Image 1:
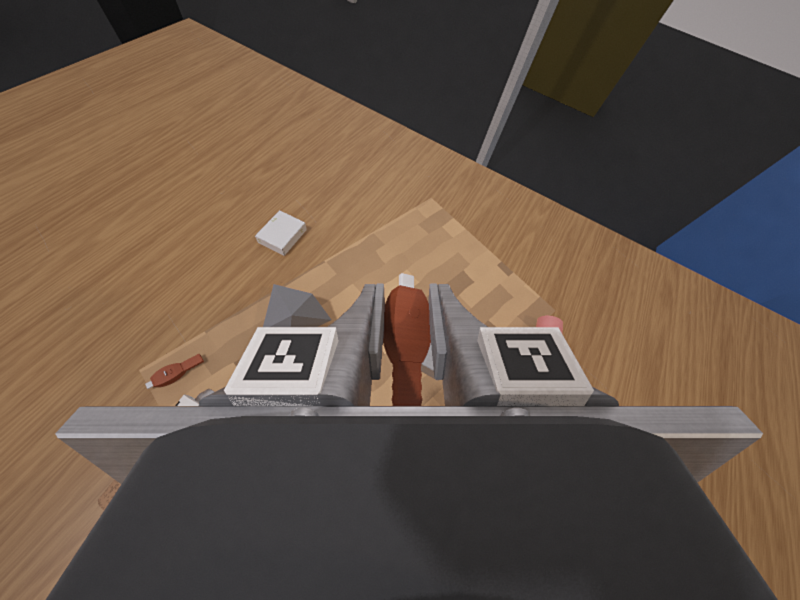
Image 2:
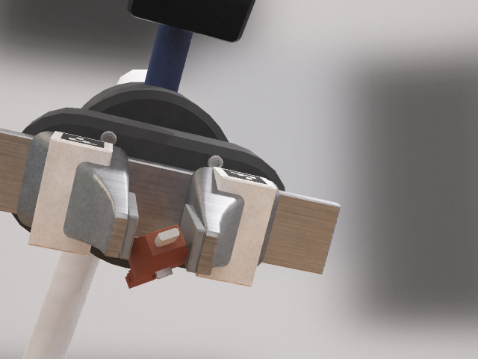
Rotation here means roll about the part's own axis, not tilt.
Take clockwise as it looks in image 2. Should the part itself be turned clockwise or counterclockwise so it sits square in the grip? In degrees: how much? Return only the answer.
30° clockwise
